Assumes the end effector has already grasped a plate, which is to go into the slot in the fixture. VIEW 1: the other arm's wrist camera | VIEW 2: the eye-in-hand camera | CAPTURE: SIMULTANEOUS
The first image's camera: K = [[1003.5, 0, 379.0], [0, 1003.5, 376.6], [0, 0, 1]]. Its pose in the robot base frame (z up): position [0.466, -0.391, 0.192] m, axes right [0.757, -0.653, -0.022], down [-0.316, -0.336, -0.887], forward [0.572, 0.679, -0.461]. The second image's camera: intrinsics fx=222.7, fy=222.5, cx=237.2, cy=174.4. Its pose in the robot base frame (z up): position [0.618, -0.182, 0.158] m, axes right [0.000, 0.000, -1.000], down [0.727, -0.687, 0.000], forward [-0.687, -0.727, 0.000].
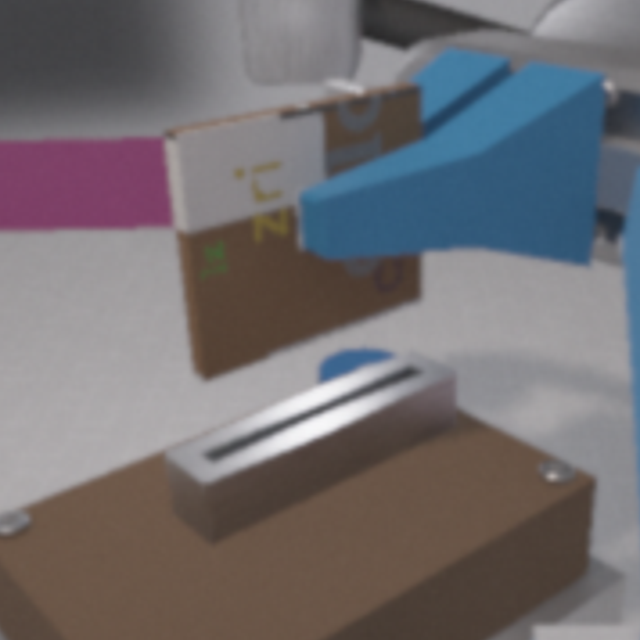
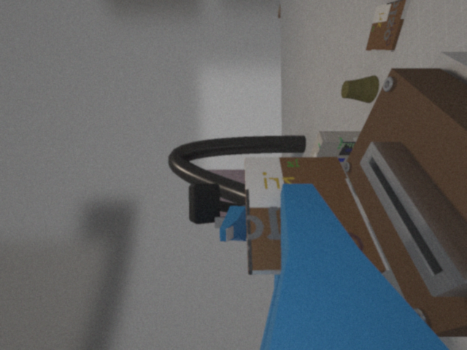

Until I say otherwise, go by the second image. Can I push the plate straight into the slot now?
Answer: Yes. It's lined up and straight, so push it straight in.

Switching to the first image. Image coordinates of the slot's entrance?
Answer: (320, 409)

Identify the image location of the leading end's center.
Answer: (316, 336)

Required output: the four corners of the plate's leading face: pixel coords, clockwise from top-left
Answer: (193, 376), (410, 297), (422, 302), (204, 383)

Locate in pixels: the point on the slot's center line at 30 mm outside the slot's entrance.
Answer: (312, 264)

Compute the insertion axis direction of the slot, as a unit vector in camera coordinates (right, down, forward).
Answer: [0.02, 0.89, 0.46]

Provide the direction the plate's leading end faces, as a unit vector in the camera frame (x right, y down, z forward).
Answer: [0.02, 0.89, 0.46]

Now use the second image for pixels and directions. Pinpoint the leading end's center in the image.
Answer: (356, 204)

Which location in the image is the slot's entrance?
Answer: (396, 204)

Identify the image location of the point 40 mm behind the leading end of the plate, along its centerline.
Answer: (253, 204)

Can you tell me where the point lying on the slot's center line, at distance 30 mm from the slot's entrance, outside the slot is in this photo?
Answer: (319, 204)

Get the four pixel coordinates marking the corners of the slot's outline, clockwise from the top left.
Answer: (371, 156), (441, 270), (433, 275), (367, 162)

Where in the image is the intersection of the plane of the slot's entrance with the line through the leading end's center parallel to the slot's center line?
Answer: (396, 204)

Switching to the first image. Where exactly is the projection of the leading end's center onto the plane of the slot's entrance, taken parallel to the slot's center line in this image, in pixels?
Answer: (320, 409)
